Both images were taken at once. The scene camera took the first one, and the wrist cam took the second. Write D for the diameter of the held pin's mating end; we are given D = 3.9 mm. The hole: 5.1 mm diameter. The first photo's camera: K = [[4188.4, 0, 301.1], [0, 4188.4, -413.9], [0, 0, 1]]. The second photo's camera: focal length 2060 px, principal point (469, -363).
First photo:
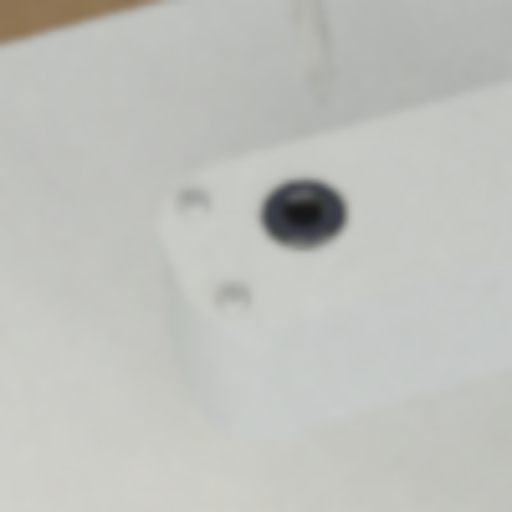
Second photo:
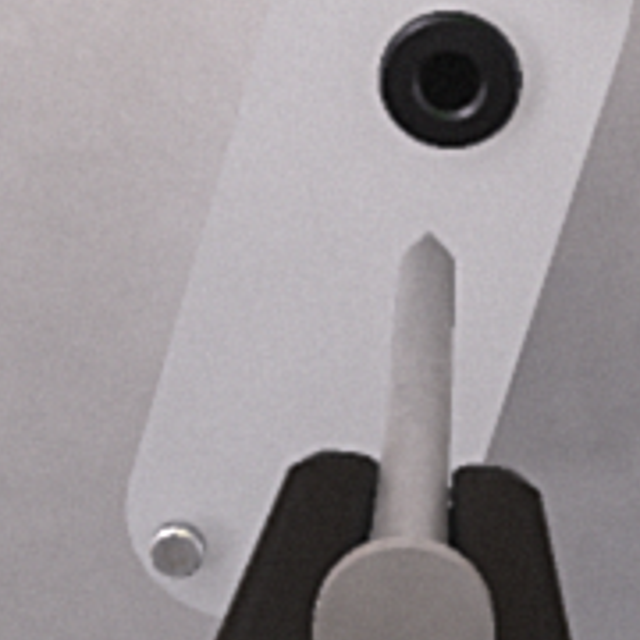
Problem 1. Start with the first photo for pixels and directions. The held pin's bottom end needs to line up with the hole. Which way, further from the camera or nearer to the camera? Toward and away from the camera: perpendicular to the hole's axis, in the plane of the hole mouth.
nearer
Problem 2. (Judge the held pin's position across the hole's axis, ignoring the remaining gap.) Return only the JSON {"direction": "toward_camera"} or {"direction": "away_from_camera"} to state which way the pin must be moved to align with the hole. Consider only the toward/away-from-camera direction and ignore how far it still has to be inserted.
{"direction": "toward_camera"}
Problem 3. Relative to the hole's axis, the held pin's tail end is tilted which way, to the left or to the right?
left
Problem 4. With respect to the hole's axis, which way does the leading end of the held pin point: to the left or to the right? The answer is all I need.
right
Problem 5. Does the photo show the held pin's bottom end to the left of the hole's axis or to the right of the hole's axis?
right
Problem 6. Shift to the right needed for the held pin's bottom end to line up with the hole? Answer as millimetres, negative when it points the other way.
-3.4
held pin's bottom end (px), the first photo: (325, 104)
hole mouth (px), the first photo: (303, 209)
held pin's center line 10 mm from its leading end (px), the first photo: (315, 52)
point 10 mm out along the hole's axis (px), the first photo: (300, 158)
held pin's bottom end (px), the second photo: (429, 235)
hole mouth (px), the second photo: (449, 84)
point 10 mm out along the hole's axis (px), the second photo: (442, 137)
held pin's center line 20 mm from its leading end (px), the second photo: (421, 363)
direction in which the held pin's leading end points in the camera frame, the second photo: [0.01, -0.10, 0.99]
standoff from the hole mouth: 18.2 mm
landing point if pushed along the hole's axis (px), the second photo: (442, 128)
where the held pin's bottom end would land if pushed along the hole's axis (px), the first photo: (329, 198)
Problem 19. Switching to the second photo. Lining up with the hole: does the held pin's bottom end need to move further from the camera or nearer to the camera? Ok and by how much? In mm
3.8 mm nearer
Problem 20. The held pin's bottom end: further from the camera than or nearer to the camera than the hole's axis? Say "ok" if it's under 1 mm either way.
further
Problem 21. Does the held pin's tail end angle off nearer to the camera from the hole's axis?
yes
